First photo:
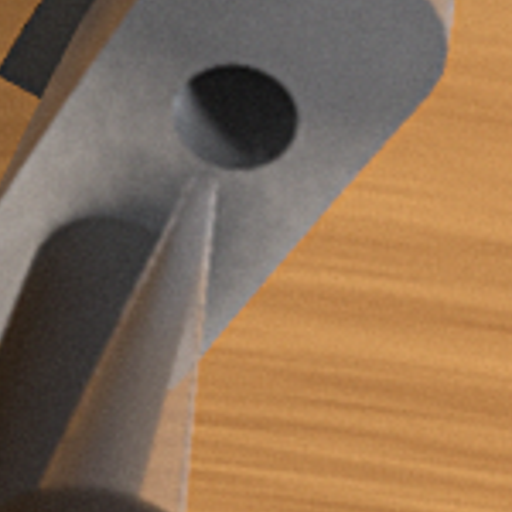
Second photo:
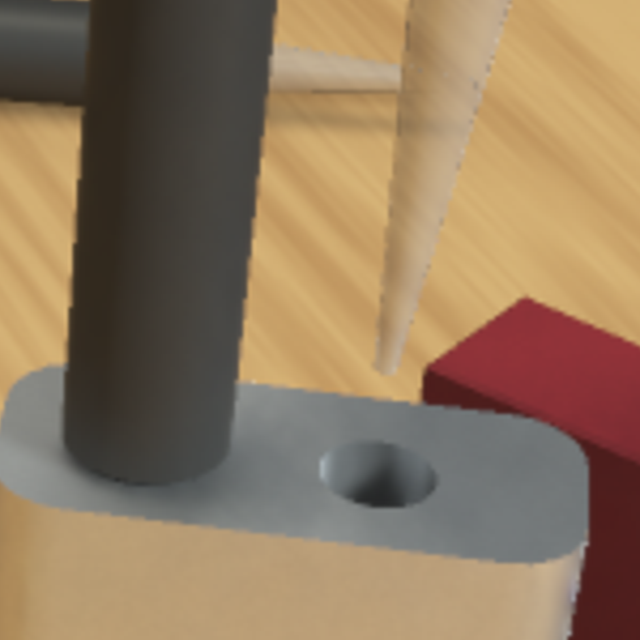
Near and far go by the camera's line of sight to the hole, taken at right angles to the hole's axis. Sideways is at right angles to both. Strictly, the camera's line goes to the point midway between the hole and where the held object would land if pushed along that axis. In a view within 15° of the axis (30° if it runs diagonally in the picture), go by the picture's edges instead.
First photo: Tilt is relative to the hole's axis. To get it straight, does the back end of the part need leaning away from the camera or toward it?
Away from the camera

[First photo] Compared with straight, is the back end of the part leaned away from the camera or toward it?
Toward the camera

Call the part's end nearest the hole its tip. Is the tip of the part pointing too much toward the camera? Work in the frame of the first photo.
No

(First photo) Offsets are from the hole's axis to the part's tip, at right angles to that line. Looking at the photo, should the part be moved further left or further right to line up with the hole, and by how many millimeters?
Further right, 0.8 mm
